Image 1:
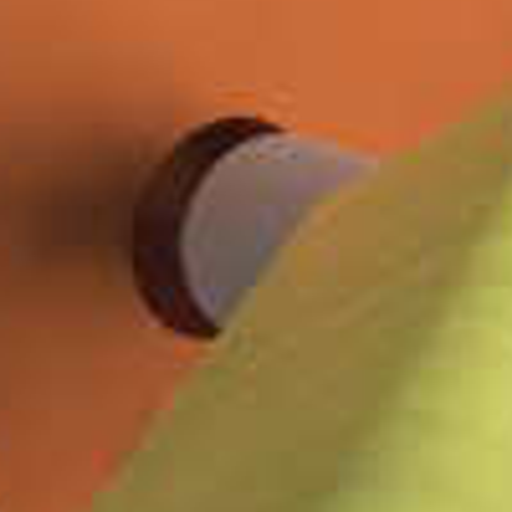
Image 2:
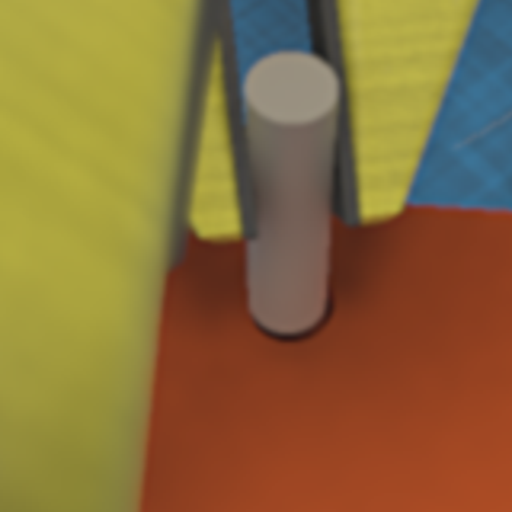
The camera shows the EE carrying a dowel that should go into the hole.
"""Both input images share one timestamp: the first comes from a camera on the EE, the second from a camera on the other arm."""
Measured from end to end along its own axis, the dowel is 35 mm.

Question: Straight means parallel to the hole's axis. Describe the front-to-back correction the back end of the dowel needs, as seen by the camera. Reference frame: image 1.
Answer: Leaning away from the camera
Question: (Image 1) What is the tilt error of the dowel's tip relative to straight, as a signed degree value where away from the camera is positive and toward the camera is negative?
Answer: +7.4°
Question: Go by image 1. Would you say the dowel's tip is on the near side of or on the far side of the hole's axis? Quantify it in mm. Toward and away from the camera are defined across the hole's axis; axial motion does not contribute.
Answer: 0.5 mm to the far side
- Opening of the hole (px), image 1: x=226, y=229
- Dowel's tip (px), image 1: x=273, y=237
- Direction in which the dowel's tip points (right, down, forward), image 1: [-0.56, -0.22, 0.80]
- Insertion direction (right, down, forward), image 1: [-0.64, -0.28, 0.71]
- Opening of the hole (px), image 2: x=292, y=306
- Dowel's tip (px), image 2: x=287, y=300
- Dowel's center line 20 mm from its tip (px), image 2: x=289, y=188
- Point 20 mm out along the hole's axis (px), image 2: x=268, y=200
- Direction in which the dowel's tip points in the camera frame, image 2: [-0.10, 0.53, 0.84]
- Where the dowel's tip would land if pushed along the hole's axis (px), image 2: x=289, y=310
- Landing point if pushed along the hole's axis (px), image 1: x=239, y=222
